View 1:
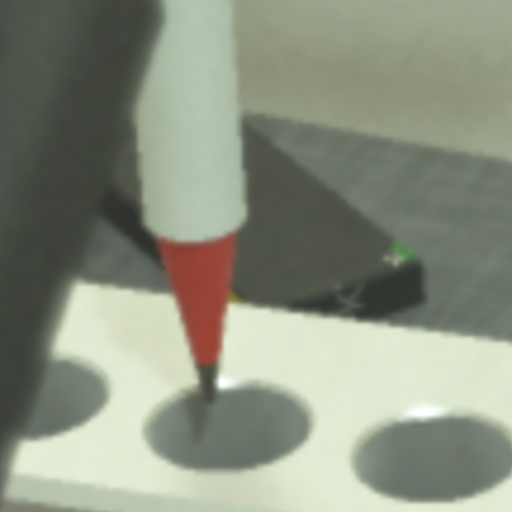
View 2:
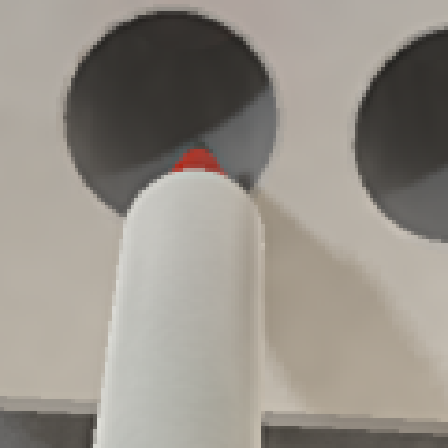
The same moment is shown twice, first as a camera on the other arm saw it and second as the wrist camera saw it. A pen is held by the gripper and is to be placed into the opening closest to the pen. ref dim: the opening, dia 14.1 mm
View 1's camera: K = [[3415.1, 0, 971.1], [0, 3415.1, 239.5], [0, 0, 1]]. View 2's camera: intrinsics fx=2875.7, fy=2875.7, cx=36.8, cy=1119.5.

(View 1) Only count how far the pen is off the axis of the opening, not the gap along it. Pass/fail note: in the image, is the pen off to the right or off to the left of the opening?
Off to the left
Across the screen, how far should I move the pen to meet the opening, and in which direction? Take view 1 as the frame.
1.5 mm to the right
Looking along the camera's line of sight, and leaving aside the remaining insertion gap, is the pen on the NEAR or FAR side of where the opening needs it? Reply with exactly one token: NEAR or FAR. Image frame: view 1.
FAR
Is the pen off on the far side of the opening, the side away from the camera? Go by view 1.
Yes
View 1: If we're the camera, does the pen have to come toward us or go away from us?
toward us
